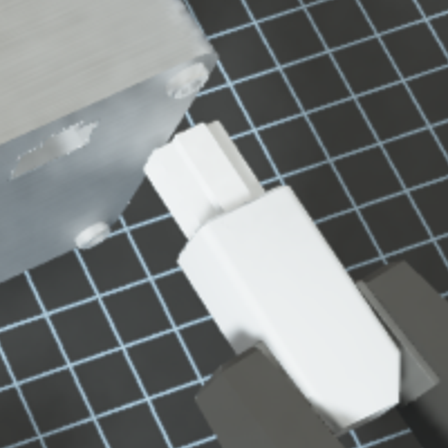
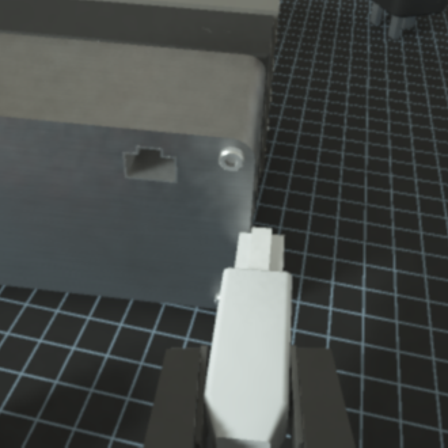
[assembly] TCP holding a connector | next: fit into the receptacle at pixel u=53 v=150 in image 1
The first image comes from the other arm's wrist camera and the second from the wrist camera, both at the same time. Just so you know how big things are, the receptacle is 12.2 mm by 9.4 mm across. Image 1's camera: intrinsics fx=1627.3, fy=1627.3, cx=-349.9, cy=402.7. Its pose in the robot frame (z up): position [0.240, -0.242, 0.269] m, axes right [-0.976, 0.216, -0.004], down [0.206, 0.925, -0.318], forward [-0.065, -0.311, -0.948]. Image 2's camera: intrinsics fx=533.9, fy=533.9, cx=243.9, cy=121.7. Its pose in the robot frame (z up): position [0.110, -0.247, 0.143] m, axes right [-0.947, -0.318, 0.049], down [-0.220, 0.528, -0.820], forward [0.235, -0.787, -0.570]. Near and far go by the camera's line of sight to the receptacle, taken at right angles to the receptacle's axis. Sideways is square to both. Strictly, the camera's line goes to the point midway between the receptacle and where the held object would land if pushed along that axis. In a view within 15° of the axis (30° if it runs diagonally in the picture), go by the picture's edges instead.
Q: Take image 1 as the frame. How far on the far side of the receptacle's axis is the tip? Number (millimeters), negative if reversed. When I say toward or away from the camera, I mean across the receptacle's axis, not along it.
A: 33
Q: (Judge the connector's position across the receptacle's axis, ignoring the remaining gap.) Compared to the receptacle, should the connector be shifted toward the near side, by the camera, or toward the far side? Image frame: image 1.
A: Toward the near side, 33 mm.
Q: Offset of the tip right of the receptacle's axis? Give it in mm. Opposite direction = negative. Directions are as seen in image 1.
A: 16
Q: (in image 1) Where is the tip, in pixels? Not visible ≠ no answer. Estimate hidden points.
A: (179, 144)
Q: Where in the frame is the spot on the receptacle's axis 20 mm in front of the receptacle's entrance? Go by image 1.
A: (125, 265)
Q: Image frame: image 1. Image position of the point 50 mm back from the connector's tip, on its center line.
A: (354, 412)
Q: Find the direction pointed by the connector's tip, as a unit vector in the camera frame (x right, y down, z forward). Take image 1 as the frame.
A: [-0.43, -0.85, 0.29]
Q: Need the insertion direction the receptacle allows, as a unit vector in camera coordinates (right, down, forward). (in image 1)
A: [-0.43, -0.85, 0.29]
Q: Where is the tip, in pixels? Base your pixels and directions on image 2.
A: (261, 242)
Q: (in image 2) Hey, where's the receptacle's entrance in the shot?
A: (150, 167)
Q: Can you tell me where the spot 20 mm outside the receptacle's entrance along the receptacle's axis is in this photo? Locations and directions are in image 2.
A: (128, 227)
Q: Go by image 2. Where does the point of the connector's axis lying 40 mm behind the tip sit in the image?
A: (248, 389)
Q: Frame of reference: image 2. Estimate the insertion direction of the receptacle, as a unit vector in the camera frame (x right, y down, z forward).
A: [0.09, -0.56, 0.82]
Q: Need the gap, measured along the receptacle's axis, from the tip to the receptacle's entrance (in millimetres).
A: 0 mm
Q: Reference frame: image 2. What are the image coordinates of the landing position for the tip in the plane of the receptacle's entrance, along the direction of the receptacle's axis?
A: (261, 241)
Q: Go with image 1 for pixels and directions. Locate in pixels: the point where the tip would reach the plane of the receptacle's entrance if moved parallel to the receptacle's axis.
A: (179, 143)
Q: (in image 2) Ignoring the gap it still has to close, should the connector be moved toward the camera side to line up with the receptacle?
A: Yes
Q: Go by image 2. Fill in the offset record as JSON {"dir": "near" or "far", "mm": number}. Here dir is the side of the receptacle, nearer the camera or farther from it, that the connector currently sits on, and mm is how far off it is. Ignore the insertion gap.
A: {"dir": "far", "mm": 17}
